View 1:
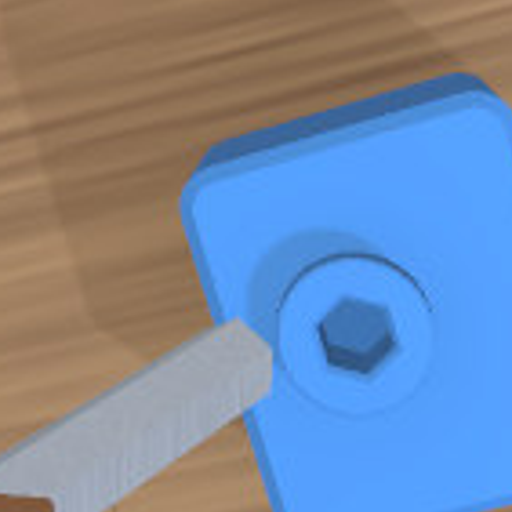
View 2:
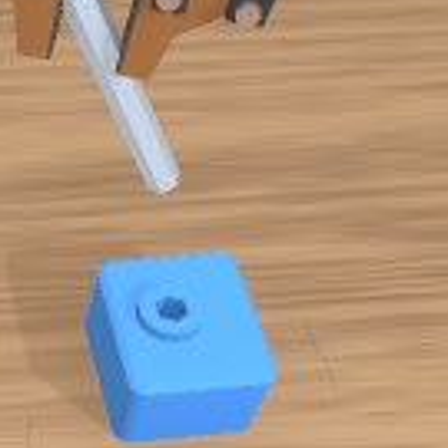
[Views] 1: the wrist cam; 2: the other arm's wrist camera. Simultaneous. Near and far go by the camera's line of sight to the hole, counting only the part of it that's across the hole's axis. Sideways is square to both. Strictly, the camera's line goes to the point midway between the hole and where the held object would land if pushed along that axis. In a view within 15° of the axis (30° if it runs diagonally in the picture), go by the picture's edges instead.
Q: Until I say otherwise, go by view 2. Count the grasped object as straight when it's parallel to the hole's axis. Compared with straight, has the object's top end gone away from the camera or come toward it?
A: Toward
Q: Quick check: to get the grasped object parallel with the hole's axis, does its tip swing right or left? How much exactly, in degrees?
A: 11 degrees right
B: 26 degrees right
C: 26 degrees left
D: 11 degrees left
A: C
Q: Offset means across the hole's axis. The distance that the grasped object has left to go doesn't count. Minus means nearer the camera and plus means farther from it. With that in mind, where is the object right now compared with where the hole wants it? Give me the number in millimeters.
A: +5.4 mm
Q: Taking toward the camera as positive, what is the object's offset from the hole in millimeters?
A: -5.4 mm
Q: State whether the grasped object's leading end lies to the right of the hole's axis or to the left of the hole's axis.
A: Left
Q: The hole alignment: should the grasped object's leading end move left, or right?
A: Right
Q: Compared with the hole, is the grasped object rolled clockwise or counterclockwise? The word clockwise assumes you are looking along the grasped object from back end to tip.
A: Clockwise
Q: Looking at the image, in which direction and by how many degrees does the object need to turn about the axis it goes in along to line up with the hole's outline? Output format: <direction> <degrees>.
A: counterclockwise 21
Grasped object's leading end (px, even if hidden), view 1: (240, 358)
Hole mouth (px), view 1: (355, 338)
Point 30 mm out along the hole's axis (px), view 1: (358, 417)
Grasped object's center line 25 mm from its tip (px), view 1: (76, 466)
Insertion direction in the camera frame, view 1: [0.15, -0.01, 0.99]
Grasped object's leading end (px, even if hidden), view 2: (164, 181)
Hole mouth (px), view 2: (172, 307)
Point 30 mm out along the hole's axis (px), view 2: (199, 232)
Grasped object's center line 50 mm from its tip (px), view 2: (97, 35)
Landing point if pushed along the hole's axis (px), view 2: (134, 281)
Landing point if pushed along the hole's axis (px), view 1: (261, 270)
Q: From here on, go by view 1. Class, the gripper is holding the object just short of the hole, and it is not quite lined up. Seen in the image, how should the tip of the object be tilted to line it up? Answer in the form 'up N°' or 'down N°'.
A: down 7°
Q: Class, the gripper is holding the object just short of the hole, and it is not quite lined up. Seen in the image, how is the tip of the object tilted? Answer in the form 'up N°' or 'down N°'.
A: up 7°
